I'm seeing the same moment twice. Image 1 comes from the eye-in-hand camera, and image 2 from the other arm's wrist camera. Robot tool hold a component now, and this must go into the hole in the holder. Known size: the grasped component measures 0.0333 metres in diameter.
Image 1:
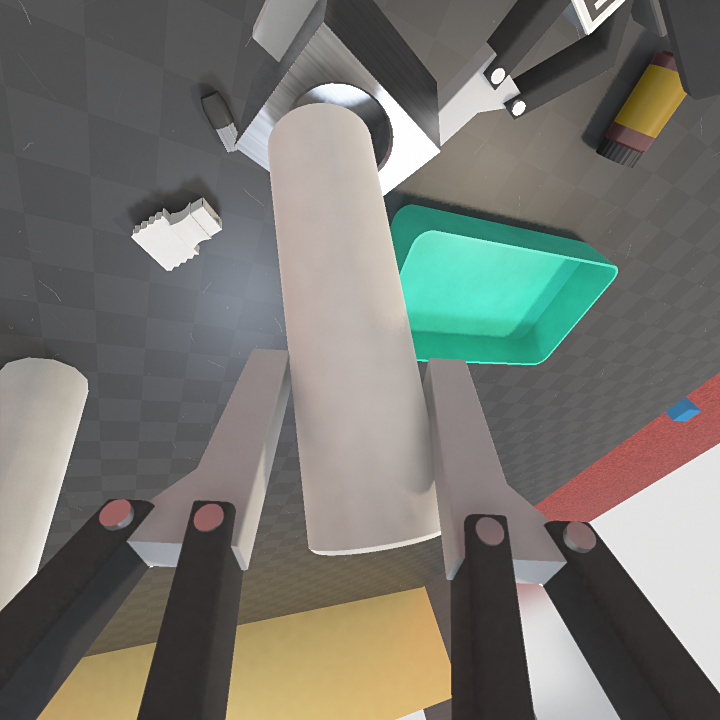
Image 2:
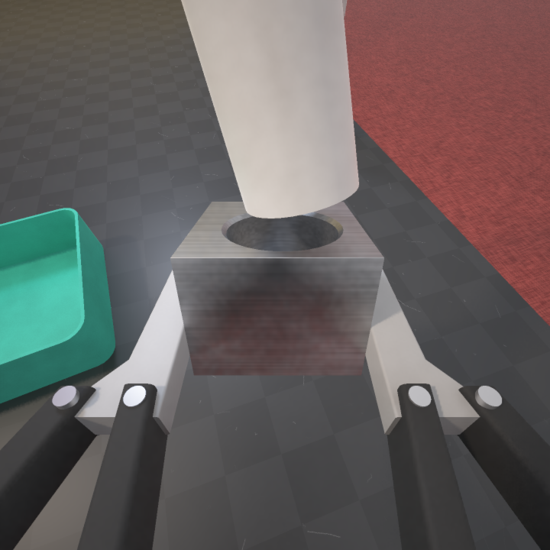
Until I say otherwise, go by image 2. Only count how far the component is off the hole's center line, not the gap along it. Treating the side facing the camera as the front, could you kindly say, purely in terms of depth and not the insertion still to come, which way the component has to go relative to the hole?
Toward the front

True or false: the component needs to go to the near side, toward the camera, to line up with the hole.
True

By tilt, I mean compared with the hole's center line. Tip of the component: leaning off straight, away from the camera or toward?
Away

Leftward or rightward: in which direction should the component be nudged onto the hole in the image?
Leftward

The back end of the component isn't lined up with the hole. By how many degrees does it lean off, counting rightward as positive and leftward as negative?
-13°

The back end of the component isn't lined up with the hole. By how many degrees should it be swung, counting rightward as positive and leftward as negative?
+13°
